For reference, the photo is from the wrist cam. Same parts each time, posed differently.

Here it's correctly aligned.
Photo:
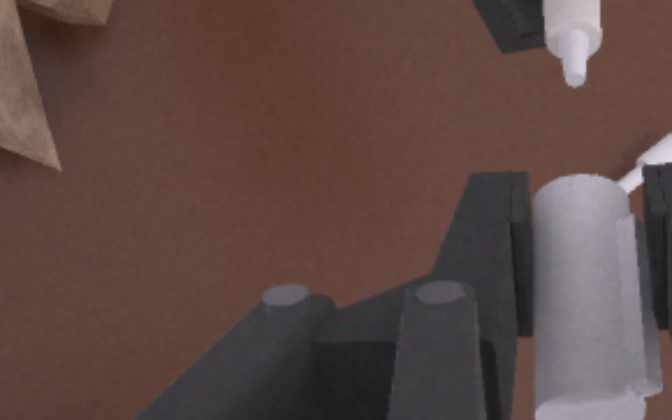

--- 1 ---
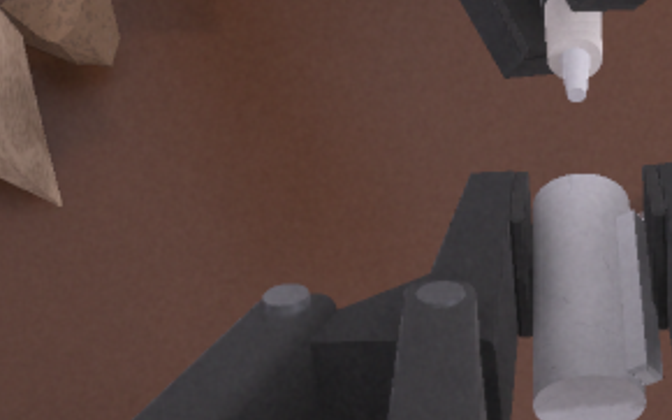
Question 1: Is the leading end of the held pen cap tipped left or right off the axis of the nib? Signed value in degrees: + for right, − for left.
0

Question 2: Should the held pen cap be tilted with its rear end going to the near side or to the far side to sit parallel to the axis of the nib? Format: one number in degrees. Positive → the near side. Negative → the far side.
0

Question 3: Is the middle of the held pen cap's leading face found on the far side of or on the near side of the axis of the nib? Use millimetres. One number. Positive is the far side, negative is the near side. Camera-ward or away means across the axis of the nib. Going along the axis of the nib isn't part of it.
0.3

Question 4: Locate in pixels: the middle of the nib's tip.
(576, 95)

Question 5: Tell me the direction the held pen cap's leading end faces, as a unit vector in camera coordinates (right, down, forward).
[-0.01, -0.63, 0.78]

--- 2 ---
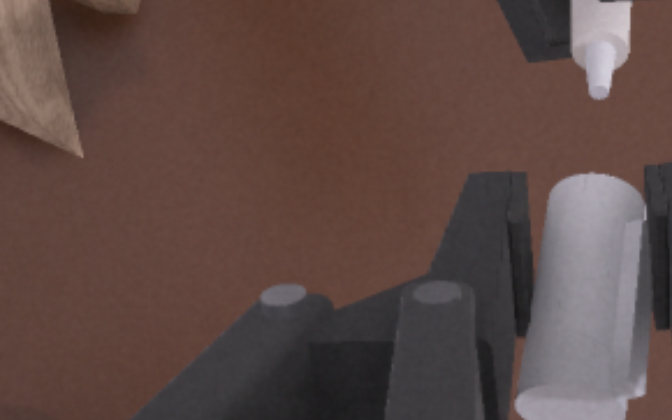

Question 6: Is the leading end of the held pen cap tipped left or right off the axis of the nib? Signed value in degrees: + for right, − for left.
4

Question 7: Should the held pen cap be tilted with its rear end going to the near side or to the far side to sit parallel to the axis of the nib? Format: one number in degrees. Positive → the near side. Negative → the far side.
-1

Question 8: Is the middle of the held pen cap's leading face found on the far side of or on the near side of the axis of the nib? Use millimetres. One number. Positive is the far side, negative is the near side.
2.5

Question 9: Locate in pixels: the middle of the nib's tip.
(599, 92)

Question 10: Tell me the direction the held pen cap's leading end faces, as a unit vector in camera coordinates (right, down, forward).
[0.12, -0.68, 0.72]

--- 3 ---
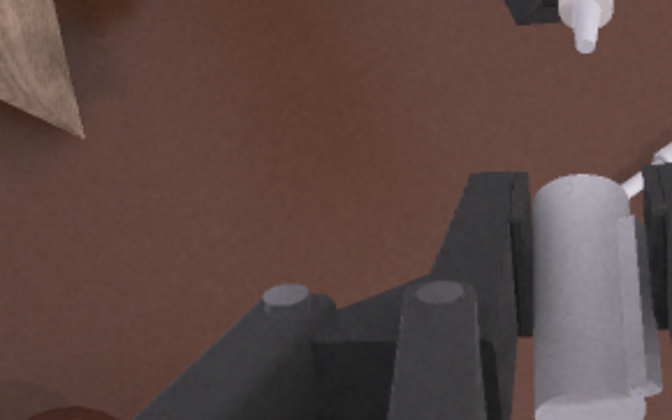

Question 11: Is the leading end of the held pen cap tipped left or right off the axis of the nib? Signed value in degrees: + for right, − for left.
-3

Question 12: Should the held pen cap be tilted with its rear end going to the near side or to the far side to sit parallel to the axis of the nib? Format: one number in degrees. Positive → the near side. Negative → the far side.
2

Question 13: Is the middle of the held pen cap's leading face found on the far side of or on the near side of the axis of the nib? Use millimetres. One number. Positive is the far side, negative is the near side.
1.7

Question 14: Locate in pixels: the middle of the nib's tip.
(585, 46)

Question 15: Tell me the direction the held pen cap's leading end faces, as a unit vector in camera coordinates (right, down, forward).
[-0.02, -0.70, 0.71]

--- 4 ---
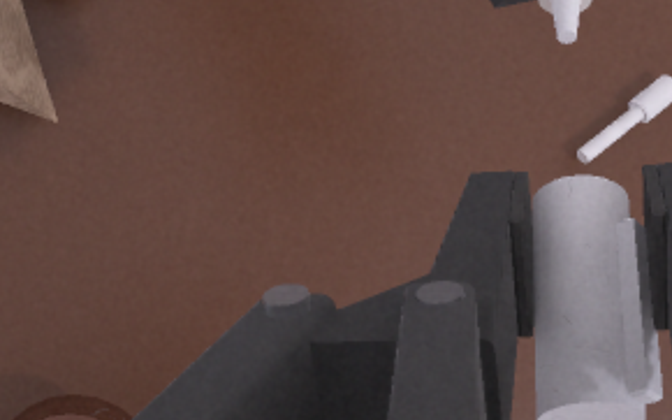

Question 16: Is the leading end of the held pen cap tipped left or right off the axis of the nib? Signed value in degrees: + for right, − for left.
0

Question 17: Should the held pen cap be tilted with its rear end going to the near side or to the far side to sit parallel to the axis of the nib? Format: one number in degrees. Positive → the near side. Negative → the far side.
0

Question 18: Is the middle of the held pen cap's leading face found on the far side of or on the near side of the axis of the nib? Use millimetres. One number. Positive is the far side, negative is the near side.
1.8

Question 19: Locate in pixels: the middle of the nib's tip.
(567, 37)

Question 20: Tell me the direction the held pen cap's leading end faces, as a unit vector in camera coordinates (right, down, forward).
[-0.03, -0.75, 0.66]
